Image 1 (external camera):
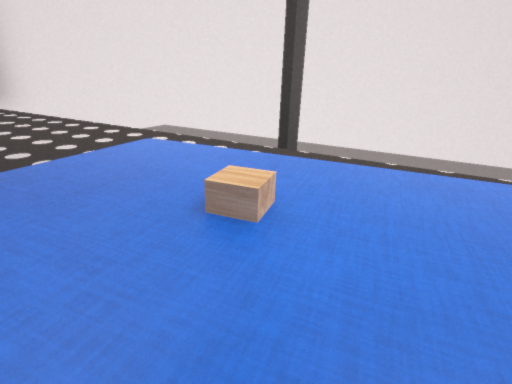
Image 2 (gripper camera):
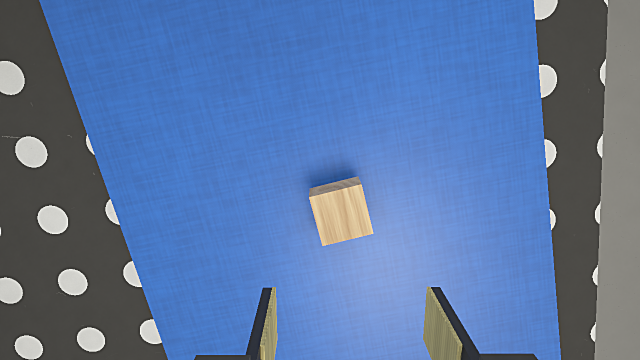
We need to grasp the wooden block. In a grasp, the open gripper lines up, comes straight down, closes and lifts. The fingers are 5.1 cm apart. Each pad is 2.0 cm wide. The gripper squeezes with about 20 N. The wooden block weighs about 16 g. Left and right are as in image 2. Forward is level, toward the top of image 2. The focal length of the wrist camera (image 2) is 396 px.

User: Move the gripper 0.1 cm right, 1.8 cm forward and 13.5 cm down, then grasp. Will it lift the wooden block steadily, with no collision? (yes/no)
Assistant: no
